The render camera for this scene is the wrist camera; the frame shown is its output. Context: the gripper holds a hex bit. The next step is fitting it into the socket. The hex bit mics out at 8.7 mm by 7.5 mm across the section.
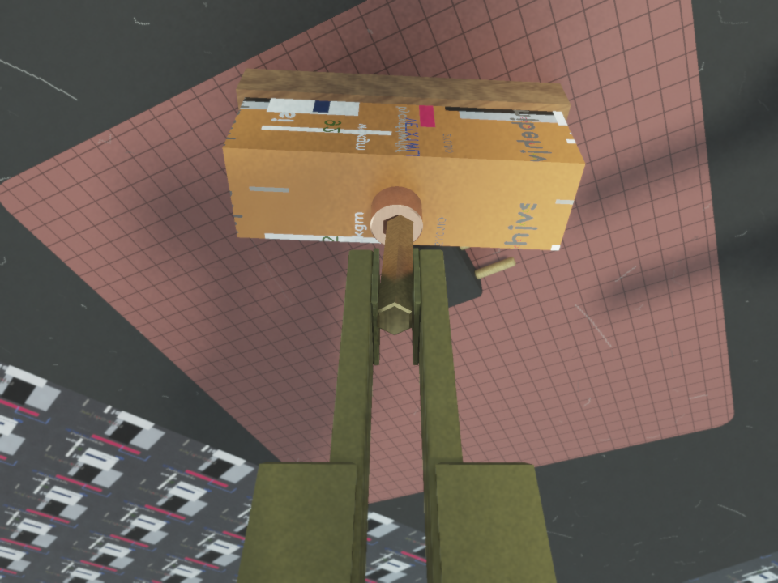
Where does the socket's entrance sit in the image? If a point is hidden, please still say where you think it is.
[396, 227]

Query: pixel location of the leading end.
[400, 227]

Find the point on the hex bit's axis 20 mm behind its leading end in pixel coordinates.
[398, 259]

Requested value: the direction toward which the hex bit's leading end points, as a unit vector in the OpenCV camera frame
[0.04, -0.51, 0.86]

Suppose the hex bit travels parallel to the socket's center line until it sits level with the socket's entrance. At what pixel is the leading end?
[400, 209]

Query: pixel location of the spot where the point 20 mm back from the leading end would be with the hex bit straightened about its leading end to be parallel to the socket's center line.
[400, 273]

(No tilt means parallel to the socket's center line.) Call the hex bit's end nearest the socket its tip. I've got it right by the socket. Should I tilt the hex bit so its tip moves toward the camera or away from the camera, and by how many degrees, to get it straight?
Tip toward the camera, 12°

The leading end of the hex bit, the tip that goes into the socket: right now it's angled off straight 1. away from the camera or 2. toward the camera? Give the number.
1

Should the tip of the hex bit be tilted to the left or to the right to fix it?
The tip should be tilted to the left.

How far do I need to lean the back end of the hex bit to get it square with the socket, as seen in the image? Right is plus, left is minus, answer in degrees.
2°

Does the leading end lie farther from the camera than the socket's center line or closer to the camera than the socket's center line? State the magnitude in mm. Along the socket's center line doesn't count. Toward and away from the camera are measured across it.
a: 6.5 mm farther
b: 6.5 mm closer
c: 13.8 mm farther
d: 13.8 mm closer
b

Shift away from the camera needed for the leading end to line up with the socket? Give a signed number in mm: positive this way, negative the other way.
6.5
